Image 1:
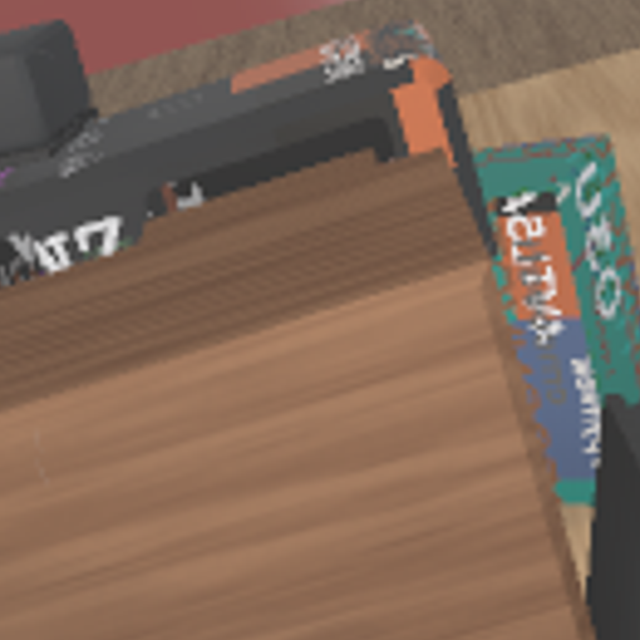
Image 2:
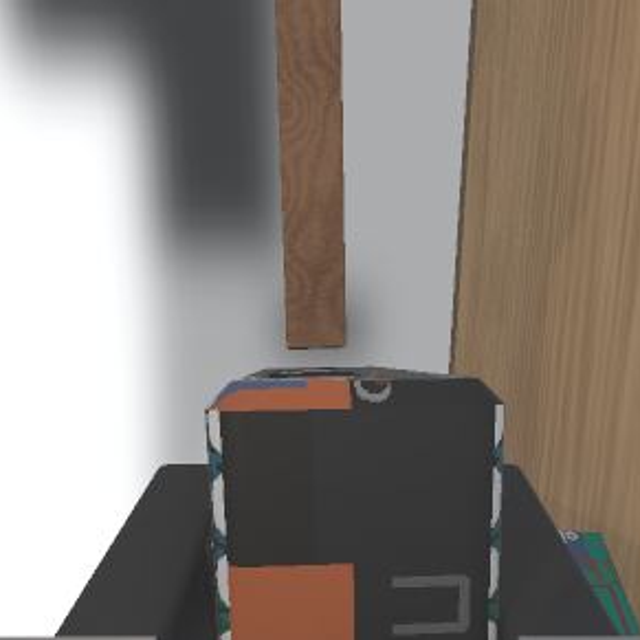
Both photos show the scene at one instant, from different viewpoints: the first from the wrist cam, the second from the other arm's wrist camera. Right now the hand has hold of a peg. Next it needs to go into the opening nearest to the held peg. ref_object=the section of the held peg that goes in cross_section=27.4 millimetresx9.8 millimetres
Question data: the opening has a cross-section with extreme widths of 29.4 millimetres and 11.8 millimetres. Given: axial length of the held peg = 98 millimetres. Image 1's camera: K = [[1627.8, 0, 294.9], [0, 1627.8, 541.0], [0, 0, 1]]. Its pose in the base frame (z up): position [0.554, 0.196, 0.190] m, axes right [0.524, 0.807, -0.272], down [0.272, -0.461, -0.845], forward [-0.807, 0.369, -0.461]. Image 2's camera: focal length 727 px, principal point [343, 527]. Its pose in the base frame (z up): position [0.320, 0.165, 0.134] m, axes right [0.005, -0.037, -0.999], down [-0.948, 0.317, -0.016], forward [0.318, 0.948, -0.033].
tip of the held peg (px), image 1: [270, 225]
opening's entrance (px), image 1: [277, 201]
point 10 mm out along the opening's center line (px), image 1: [277, 224]
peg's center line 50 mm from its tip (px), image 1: [269, 377]
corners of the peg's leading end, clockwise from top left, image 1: [143, 222], [373, 147], [397, 228], [172, 300]
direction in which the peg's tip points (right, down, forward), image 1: [-0.01, -0.44, 0.90]
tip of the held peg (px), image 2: [314, 348]
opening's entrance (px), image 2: [306, 369]
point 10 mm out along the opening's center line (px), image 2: [305, 312]
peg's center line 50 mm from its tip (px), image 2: [306, 36]
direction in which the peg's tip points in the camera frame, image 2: [0.02, 0.97, 0.23]
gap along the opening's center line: 4 mm
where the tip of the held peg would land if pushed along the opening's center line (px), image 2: [314, 369]
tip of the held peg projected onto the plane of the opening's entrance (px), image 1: [270, 216]
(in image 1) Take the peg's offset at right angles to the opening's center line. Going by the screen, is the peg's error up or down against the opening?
The error is down on the screen.
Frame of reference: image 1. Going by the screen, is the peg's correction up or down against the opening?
The correction is up on the screen.
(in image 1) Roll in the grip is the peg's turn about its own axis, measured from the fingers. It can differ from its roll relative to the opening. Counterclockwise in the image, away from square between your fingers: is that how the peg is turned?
Yes
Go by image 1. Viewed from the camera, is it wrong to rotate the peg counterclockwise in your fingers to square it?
Yes
